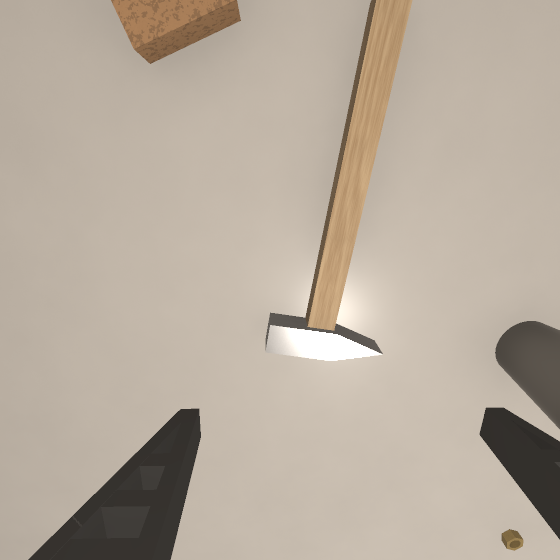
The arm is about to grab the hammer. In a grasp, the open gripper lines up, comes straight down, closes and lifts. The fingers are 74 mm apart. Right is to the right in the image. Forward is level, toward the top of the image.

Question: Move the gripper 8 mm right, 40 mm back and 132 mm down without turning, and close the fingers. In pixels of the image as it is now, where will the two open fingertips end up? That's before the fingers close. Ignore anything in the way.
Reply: (255, 332) and (365, 332)

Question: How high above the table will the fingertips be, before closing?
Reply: 33 mm

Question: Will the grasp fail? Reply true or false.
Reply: true

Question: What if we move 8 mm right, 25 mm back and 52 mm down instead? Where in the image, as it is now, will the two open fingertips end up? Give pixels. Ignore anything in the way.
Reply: (246, 384) and (417, 384)

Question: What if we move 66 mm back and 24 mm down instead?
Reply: (224, 518) and (414, 515)

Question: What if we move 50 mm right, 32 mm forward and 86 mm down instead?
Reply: (336, 236) and (489, 238)
